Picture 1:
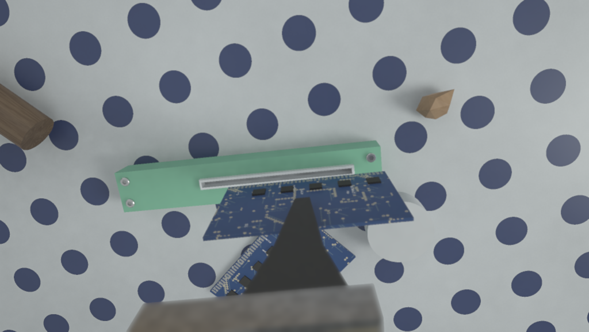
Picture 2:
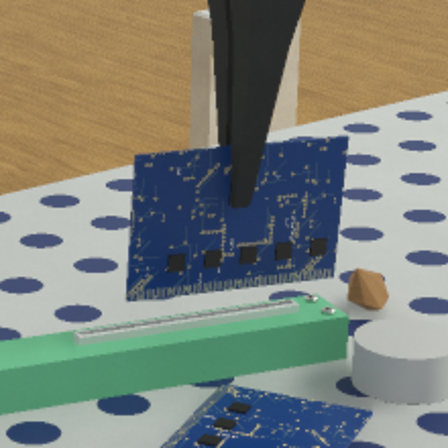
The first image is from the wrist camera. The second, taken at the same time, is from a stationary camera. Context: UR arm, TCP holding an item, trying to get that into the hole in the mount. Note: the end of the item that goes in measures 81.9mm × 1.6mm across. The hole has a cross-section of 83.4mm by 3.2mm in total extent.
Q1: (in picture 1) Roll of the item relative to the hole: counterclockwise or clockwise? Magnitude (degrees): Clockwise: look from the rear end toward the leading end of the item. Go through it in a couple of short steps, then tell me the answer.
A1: Across its leading end, its midline runs from [232, 188] to [381, 172]
Matched to the hole, that would run from [232, 188] to [381, 172]
So it's rolled about 0°
Final answer: 0°
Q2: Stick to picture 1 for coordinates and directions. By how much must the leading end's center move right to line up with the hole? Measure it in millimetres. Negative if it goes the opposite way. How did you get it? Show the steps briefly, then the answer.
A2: Leading end at [305, 180], hole at [275, 178]
Gap along the axis ≈ 8.6 mm
Pushed straight in, it lands at [306, 175]
Its miss has a component of 29.4 px right
Scale that way ≈ 1.83 px/mm
Offset = 29.4 / 1.83 = 16.1 mm
Final answer: -16.1
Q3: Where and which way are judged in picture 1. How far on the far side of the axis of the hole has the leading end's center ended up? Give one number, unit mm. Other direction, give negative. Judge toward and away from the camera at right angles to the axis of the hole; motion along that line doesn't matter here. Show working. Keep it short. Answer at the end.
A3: Picture 1: leading end at [305, 180], hole at [275, 178]
Picture 2: leading end at [231, 289], hole at [187, 317]
Let g be the gap along the axis, d the offset away from picture 1's camera, and s the offset to the right in picture 1
s ≈ 16.0 mm
In picture 1 it looks -4.1 mm out along the axis: 0.31 g + 0.94 d - 0.12 s = -4.1
In picture 2 it looks 10.5 mm out along the axis: 0.93 g - 0.37 d + 0.04 s = 10.5
Solving: g = 8.6 mm, d = -5.1 mm
Final answer: -5.1
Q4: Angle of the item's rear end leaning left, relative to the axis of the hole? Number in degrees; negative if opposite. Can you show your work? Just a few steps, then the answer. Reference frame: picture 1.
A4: Leading end at [305, 180]
20 mm back along its center line: [306, 195]
If it were straight, that would be at [304, 193]
The difference has a component of 1.9 px right
At about 2.12 px/mm, that's 1.9 / 2.12 = 0.9 mm
Its rear end leans asin(0.9 / 20) = 3° that way, so its leading end points left
Final answer: -3
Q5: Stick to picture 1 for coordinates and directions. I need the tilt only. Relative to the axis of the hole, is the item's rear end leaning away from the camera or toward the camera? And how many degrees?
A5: Away, 2°
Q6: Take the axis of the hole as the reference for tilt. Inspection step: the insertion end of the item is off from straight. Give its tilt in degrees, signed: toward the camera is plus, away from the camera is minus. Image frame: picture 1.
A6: 2°
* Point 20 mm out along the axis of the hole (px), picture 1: [271, 190]
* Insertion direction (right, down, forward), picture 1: [0.06, -0.26, 0.96]
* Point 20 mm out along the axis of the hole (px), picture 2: [188, 264]
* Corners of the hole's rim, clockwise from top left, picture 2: [78, 332], [289, 300], [293, 303], [82, 335]
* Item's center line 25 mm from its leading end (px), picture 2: [237, 224]
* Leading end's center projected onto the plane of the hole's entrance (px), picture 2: [230, 311]
